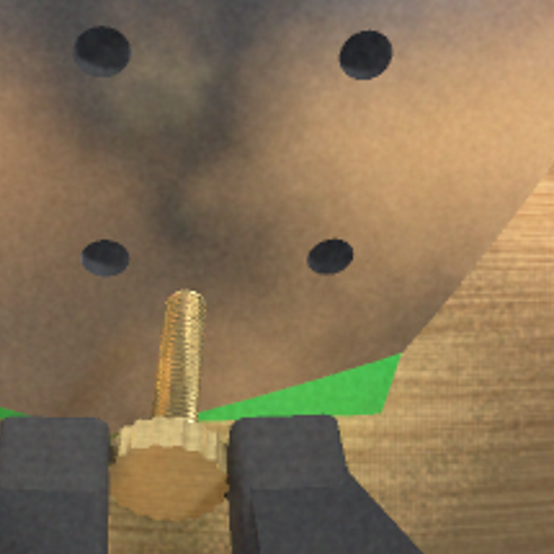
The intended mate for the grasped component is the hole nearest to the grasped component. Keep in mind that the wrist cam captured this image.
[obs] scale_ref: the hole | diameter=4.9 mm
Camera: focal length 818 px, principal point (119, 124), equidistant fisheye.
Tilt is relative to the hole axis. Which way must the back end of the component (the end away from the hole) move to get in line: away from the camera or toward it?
Away from the camera

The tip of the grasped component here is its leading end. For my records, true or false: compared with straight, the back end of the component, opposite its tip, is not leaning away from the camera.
True

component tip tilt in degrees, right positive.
6

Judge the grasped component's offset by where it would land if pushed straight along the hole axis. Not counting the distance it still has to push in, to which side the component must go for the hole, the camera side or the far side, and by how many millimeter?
To the camera side, 1 mm.

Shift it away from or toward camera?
Toward

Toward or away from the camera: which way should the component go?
Toward the camera

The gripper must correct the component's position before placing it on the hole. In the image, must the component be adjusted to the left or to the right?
To the left

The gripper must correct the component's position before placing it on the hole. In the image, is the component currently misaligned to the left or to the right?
To the right

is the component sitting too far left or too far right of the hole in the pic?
too far right
